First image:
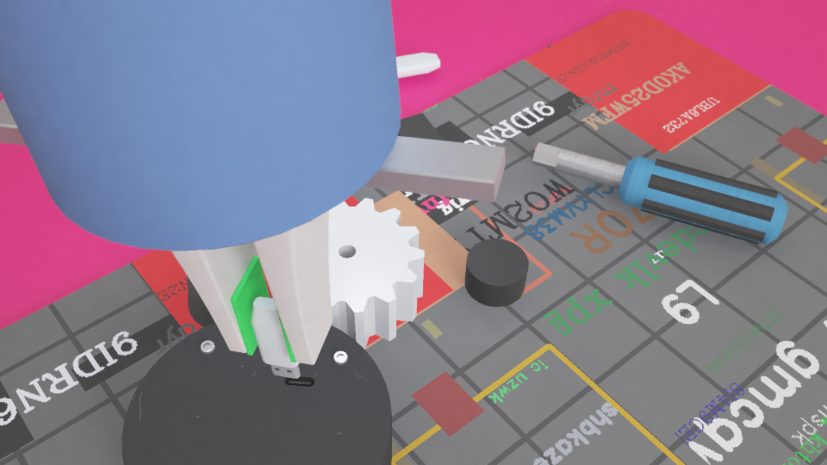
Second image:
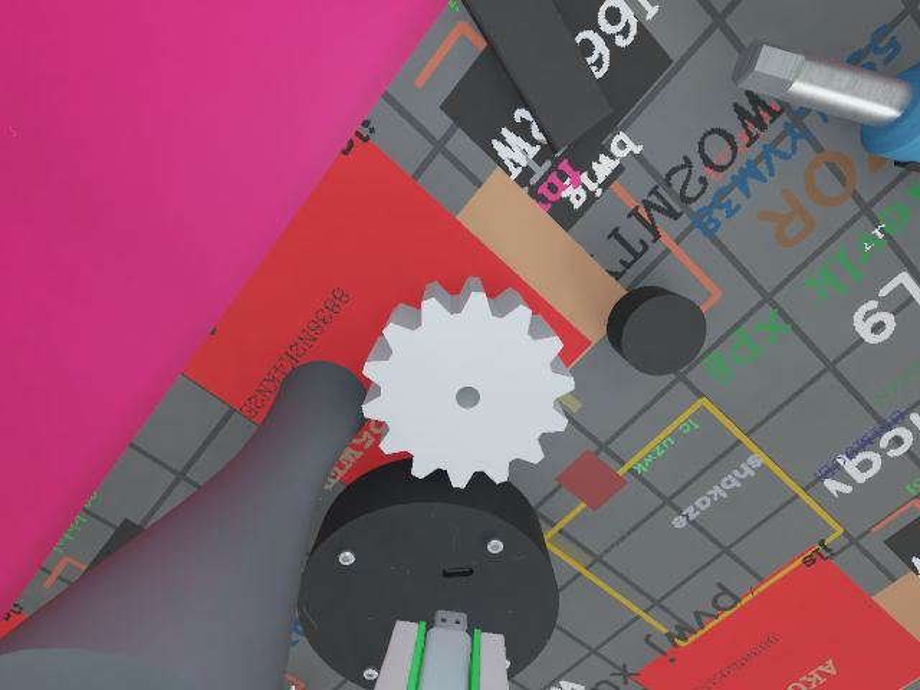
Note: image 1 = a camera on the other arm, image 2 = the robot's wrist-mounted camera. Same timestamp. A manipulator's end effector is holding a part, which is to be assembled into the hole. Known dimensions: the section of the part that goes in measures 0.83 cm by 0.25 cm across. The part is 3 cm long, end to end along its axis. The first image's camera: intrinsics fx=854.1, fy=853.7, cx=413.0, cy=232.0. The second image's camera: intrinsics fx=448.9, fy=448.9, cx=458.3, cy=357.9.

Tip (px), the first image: [286, 373]
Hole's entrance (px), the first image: [299, 381]
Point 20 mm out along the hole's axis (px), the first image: [293, 342]
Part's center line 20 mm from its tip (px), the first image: [274, 328]
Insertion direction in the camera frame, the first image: [-0.02, 0.67, 0.74]
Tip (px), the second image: [451, 614]
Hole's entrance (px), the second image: [457, 572]
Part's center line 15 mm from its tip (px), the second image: [445, 667]
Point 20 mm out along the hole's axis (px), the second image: [458, 637]
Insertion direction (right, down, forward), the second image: [-0.02, -0.33, 0.94]
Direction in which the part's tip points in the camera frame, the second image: [0.08, -0.28, 0.96]
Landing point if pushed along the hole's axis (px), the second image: [451, 584]
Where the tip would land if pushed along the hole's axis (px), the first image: [289, 392]

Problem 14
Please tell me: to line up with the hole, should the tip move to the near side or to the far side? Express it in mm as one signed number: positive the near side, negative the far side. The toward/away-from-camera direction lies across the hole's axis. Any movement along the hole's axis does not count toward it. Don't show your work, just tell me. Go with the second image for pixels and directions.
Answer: 4.2

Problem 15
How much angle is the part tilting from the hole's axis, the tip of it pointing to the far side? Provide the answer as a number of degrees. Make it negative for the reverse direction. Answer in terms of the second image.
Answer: 3

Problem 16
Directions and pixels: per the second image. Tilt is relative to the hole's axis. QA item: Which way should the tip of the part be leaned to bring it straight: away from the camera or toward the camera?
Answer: The tip should be leaned 3° toward the camera.

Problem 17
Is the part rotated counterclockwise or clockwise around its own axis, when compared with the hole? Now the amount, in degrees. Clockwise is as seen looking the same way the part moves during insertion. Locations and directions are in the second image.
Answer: 10 degrees clockwise

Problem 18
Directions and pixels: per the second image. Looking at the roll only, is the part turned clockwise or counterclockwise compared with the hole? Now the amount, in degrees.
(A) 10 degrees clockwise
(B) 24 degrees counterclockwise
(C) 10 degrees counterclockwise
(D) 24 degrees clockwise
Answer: A
